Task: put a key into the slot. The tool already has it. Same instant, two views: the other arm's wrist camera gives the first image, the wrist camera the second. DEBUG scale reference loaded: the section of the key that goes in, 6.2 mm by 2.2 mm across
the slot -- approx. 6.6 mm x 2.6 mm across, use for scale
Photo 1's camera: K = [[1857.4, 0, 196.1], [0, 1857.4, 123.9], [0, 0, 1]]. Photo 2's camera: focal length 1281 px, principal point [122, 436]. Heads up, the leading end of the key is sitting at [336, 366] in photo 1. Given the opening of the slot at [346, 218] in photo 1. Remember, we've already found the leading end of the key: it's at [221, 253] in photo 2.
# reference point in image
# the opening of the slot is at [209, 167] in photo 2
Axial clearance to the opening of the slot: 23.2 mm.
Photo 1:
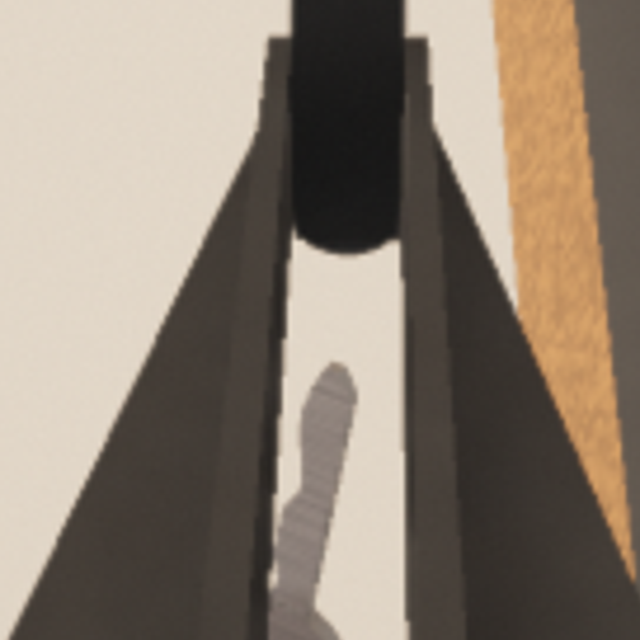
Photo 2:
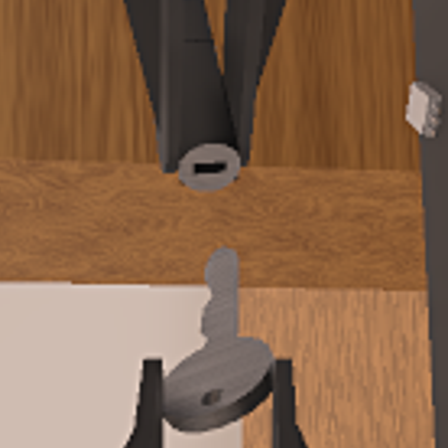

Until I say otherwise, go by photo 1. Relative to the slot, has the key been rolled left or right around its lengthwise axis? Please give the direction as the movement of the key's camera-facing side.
Left
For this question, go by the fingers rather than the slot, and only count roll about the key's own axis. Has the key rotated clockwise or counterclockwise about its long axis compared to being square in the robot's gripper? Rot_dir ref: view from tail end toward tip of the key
Counterclockwise
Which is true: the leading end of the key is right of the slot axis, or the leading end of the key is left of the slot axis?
Left
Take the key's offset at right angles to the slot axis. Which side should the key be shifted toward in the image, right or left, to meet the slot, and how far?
Right, 1.2 mm
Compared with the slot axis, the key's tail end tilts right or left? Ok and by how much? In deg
10° left
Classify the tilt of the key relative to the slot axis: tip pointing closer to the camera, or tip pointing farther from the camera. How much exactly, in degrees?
17° farther
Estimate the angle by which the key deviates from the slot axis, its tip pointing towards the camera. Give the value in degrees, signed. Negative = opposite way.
-17
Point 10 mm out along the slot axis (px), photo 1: [346, 285]
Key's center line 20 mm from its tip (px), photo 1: [307, 509]
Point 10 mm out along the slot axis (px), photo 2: [217, 203]
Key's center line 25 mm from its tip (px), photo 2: [219, 323]
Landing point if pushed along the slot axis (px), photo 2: [203, 168]
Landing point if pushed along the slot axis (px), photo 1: [336, 218]
